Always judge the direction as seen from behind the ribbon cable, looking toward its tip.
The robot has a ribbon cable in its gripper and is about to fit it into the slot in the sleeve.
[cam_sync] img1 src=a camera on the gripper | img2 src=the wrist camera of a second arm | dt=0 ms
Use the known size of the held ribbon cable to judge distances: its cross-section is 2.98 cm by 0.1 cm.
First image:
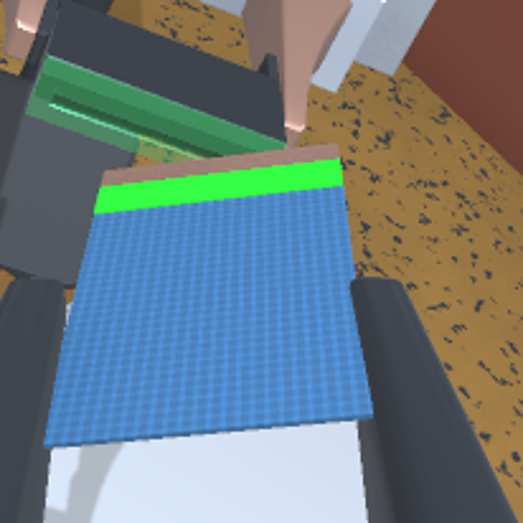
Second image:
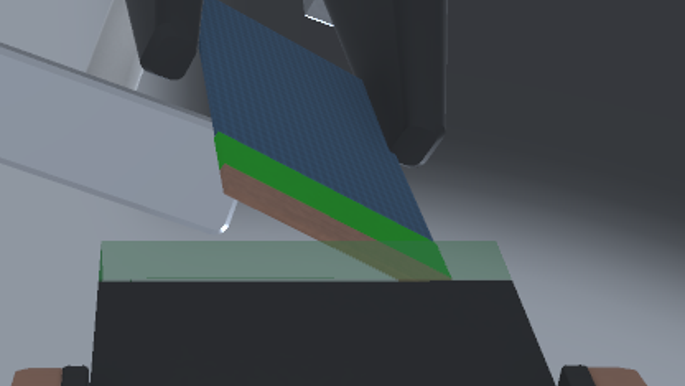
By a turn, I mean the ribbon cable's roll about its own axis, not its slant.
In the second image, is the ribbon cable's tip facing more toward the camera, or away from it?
toward
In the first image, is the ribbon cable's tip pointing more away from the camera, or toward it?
away
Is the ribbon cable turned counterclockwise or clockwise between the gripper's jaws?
counterclockwise
